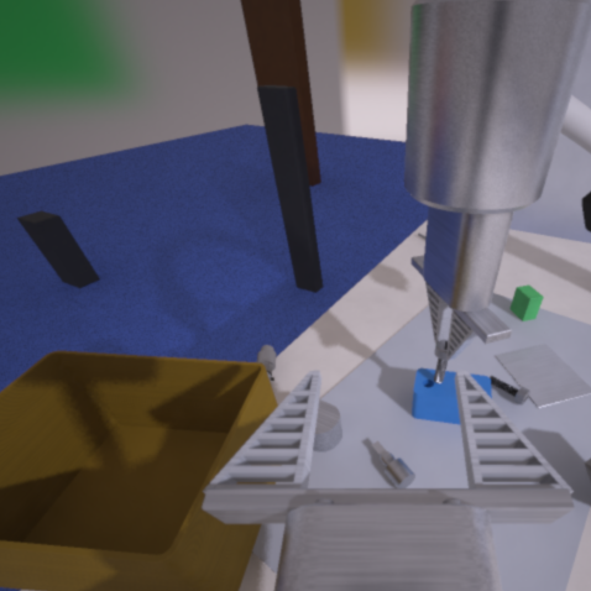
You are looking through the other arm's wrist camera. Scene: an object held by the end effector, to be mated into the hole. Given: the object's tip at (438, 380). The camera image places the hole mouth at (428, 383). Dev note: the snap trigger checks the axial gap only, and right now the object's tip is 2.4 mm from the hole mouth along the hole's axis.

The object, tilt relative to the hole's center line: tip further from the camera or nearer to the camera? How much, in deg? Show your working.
If it were straight, the object would be seen about 46° from end-on
It's seen about 46° from end-on
Its top leans 46 - 46 = 0°
=> 0 degrees
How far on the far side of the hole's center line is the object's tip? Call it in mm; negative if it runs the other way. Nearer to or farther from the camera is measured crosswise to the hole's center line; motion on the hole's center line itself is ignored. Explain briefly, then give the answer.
Tip at (438, 380), hole at (428, 383)
Gap along the axis ≈ 2.4 mm
Pushed straight in, it lands at (438, 382)
Its miss has a component of 2.5 px further from the camera
Scale that way ≈ 0.85 px/mm
Offset = 2.5 / 0.85 = 2.9 mm
=> 2.9
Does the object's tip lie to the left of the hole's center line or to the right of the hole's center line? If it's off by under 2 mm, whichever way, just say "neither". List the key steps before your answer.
Tip at (438, 380), hole at (428, 383)
Gap along the axis ≈ 2.4 mm
Pushed straight in, it lands at (438, 382)
Its miss has a component of 9.6 px to the right
Scale that way ≈ 1.23 px/mm
Offset = 9.6 / 1.23 = 7.8 mm
=> Right
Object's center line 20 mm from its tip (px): (442, 362)
